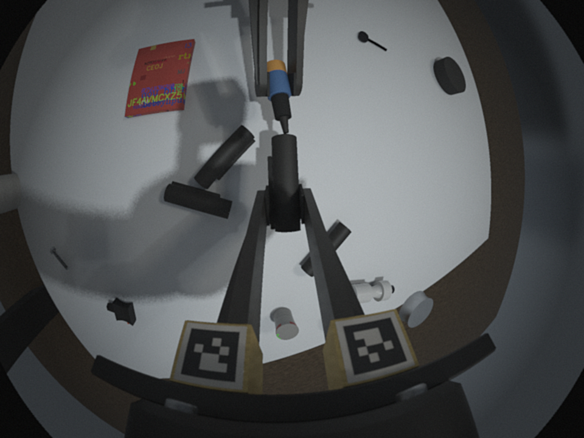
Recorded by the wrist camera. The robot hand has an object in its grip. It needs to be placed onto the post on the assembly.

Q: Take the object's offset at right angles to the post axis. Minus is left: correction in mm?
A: 1.7 mm
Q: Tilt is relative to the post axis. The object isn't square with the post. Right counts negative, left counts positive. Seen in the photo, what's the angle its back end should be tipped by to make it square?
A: -7°
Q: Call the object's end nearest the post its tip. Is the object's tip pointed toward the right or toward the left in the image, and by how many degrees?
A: Toward the right, 7°
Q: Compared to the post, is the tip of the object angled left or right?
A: Right.
